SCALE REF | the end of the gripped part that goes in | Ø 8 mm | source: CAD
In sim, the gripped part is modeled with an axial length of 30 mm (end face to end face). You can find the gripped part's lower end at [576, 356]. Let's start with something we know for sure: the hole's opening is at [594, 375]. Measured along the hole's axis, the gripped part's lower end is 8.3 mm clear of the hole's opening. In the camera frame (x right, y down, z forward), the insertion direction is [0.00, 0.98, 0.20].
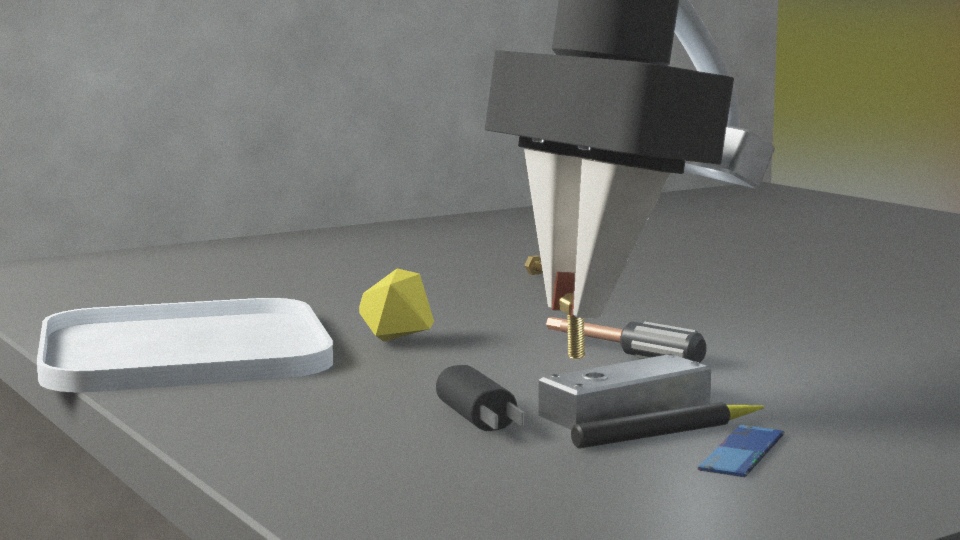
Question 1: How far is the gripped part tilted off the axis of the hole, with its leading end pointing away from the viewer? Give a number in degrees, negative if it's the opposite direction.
10

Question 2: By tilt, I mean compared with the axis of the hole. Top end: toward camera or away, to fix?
away
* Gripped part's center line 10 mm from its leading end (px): [576, 336]
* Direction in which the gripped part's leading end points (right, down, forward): [0.05, 0.93, 0.36]

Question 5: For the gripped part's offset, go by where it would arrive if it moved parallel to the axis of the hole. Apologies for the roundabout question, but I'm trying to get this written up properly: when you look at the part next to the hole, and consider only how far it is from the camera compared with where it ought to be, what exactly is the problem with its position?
It's too far from the camera
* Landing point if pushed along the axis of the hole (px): [576, 373]

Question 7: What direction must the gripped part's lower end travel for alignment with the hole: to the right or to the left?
Right
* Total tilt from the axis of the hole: 10°
